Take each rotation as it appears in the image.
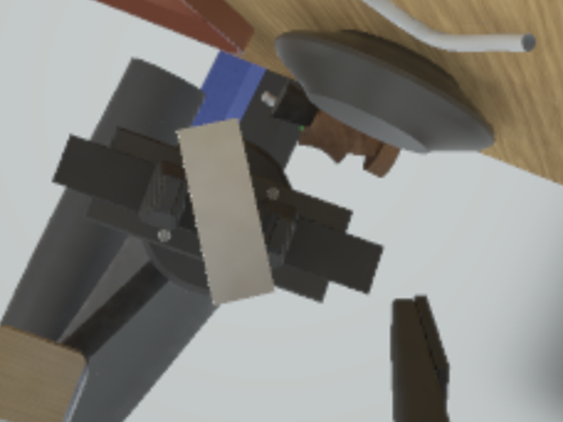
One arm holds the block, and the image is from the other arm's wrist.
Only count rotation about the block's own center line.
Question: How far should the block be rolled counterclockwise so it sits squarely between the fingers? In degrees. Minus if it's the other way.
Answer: -31.9
